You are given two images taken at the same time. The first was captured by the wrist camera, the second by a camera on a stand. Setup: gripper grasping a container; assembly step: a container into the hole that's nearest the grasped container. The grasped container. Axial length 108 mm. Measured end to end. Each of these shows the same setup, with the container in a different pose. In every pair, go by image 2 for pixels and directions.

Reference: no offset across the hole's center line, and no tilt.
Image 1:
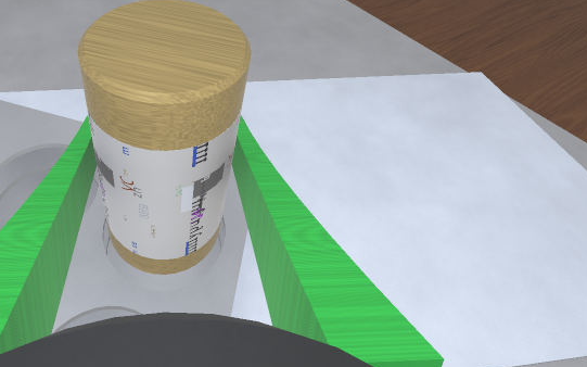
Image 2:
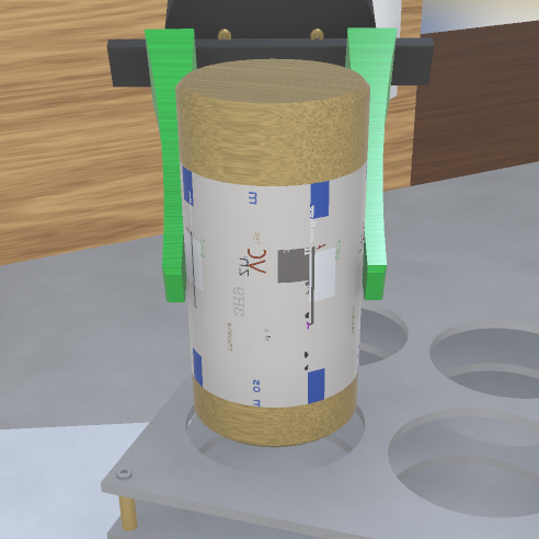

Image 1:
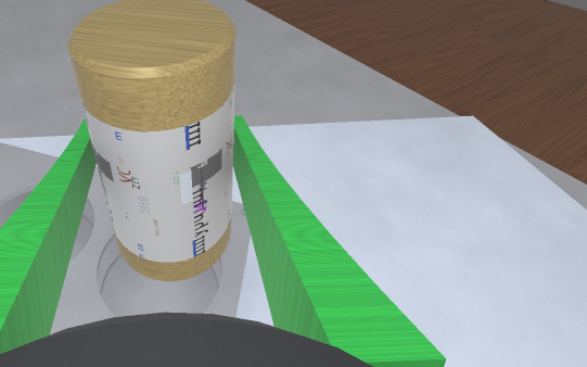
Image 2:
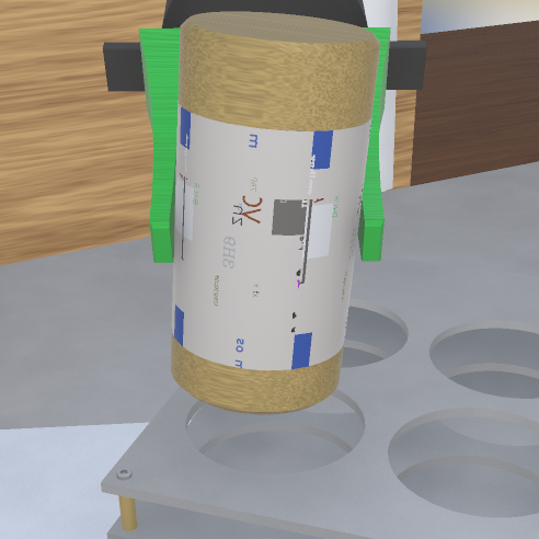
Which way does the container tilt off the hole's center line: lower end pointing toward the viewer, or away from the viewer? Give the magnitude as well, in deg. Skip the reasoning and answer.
2.6 degrees toward
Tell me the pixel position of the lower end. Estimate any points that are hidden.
(255,375)
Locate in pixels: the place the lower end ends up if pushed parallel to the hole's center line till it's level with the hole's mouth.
(256,430)
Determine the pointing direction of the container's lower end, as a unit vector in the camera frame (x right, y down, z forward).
[-0.08, 0.87, 0.48]
